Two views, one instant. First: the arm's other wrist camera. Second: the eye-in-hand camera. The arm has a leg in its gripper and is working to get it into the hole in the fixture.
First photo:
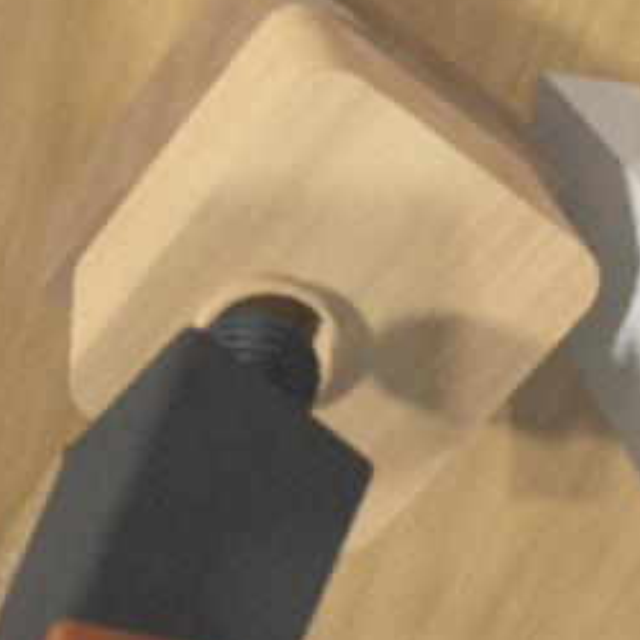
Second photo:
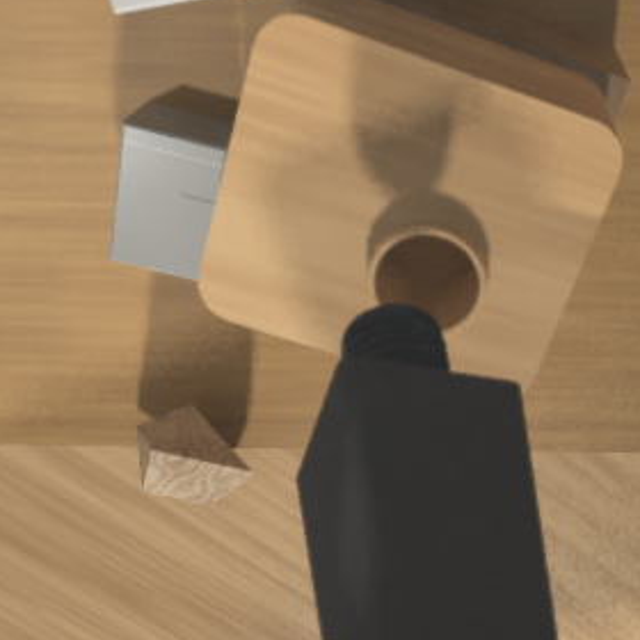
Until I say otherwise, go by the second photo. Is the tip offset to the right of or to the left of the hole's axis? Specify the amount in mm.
3.7 mm left

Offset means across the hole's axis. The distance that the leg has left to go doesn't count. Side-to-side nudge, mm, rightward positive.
3.7 mm

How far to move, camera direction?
4.7 mm toward the camera.

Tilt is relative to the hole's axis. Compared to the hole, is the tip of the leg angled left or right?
Left.

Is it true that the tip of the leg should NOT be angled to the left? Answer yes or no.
yes

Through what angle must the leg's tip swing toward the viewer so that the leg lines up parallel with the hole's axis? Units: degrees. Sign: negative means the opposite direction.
-14

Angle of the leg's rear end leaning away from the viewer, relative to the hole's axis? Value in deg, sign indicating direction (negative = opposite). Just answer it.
14
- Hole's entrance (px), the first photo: x=266, y=352
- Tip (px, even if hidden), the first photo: x=258, y=361
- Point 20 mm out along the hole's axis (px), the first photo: x=283, y=435
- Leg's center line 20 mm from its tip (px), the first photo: x=215, y=463
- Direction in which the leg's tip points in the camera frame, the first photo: [0.30, -0.54, 0.78]
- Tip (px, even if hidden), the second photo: x=392, y=340
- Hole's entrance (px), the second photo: x=426, y=285
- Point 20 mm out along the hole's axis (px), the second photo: x=418, y=339
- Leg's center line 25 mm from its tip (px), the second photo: x=410, y=462
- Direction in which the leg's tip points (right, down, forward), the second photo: [-0.17, -0.69, 0.70]
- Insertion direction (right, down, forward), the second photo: [0.00, -0.48, 0.88]
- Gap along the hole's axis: 12.4 mm
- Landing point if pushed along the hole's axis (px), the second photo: x=399, y=307
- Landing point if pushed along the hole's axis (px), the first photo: x=249, y=314

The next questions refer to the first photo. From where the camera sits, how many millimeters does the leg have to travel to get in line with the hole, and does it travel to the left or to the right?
1.3 mm, to the right

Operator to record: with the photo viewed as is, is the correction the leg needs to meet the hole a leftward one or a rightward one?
Rightward
